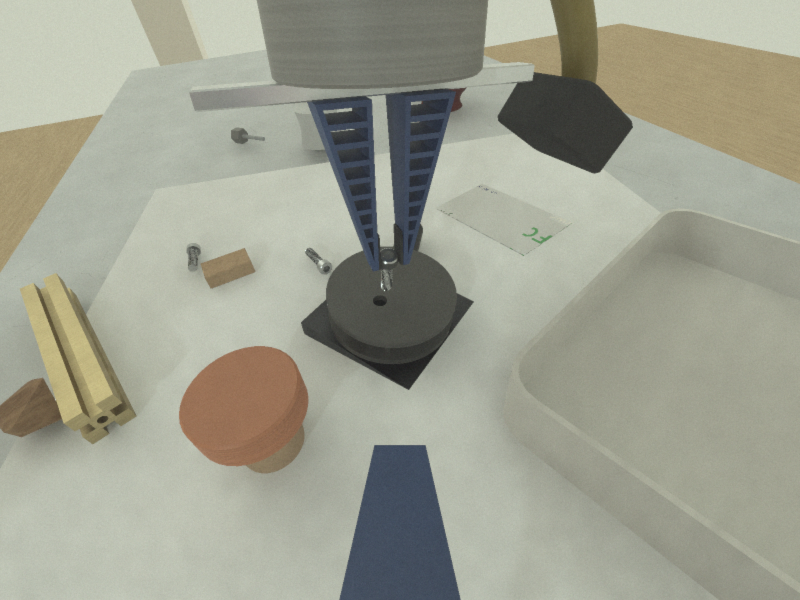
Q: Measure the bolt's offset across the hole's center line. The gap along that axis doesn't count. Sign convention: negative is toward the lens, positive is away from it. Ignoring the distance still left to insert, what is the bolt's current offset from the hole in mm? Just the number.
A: 4.0

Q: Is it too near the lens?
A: No

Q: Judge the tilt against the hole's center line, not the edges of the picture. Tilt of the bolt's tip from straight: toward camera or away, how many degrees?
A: Away, 10°

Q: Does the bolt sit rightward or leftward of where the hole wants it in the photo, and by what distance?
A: Rightward, 2.9 mm

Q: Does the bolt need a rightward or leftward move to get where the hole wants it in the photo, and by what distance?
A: Leftward, 2.9 mm
